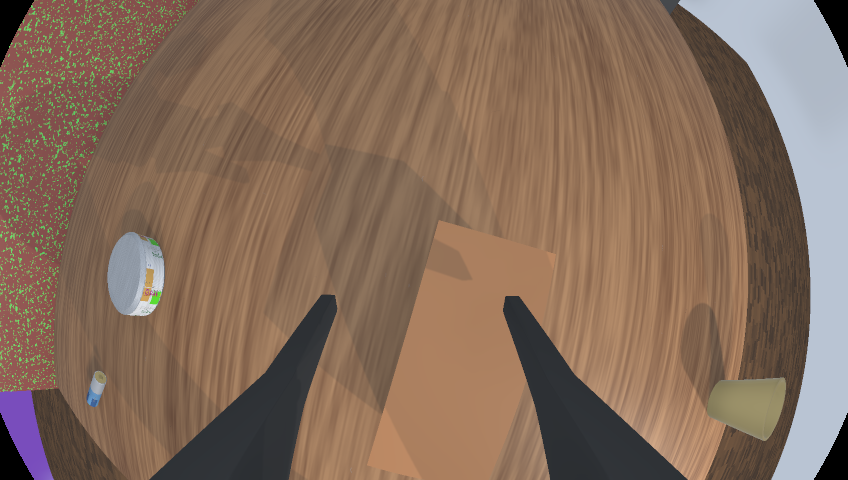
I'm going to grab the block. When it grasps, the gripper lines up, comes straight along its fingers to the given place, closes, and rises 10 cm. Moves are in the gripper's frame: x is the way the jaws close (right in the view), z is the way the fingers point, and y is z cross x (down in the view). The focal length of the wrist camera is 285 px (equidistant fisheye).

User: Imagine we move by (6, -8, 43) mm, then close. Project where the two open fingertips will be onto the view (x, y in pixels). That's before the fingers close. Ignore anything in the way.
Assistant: (364, 246) and (496, 247)

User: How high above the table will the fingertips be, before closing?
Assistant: 58 mm

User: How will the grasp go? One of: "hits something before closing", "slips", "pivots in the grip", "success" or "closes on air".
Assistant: hits something before closing

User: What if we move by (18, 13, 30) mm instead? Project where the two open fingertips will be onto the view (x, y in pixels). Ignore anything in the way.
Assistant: (386, 292) and (518, 291)

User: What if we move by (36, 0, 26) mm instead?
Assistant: (418, 274) and (553, 272)

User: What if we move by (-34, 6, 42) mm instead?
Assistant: (302, 267) and (425, 269)

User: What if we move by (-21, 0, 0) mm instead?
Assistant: (292, 299) and (456, 304)

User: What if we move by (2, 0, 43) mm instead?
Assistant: (359, 258) and (488, 259)

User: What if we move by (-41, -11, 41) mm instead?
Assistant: (286, 241) and (412, 242)

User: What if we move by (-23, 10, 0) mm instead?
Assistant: (293, 316) and (449, 322)

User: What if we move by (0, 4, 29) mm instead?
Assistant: (351, 277) and (489, 278)
